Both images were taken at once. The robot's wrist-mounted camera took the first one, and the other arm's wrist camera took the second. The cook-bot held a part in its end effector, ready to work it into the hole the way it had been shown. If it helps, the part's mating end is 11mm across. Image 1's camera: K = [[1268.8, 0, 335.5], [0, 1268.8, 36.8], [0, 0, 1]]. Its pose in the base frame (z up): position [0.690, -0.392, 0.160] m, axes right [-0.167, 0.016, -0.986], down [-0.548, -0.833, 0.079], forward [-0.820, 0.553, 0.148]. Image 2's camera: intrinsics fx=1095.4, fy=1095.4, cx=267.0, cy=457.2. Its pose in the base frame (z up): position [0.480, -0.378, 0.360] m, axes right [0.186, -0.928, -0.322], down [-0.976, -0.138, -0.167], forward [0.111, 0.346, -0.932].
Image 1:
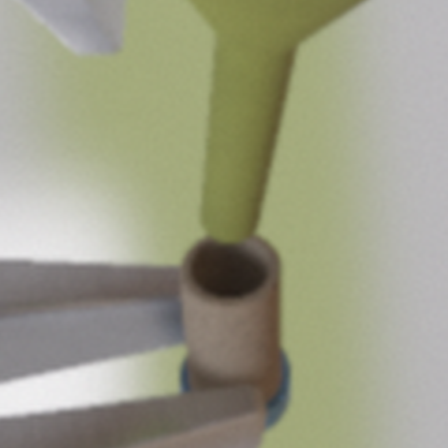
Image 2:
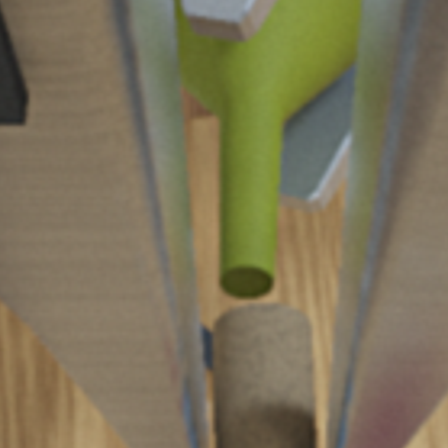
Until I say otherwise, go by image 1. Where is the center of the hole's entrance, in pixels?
(230, 266)

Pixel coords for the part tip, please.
(229, 219)

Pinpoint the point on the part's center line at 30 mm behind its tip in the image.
(252, 68)

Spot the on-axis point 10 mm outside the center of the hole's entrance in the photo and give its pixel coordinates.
(229, 221)

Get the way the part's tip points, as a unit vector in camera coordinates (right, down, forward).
[-0.15, 0.75, 0.64]

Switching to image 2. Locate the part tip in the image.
(246, 283)

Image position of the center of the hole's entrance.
(262, 325)

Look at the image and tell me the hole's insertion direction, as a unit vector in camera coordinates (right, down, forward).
[0.03, 0.93, -0.37]

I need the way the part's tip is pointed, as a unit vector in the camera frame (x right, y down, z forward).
[-0.01, 0.88, -0.48]

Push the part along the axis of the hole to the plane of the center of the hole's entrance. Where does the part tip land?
(247, 327)

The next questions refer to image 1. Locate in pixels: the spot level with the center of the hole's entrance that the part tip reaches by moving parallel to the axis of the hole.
(231, 254)

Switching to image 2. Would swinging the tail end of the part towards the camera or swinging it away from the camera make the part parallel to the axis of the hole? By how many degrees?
towards, 7.0°

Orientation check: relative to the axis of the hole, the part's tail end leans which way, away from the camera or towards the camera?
away

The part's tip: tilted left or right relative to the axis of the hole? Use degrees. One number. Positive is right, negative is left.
-2.2

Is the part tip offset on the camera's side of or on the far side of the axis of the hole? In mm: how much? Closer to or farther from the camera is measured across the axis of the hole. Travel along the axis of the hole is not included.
far side, 0.5 mm
